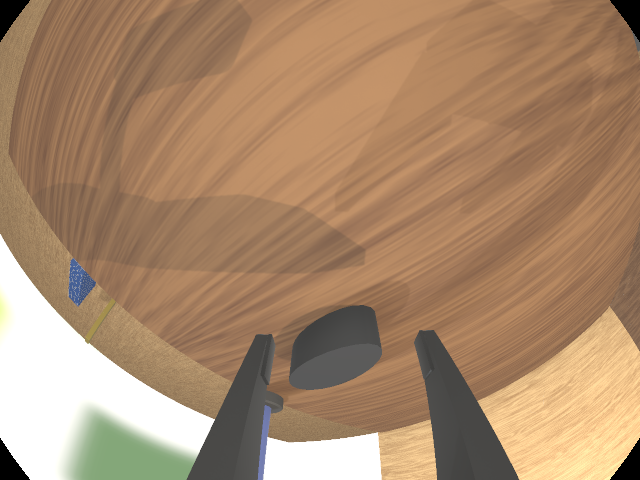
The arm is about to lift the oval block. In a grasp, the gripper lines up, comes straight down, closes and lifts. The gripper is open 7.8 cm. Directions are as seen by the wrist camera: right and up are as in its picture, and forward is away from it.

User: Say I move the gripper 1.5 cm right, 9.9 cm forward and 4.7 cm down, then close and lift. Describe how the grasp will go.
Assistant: A finger hits the oval block on the way in.
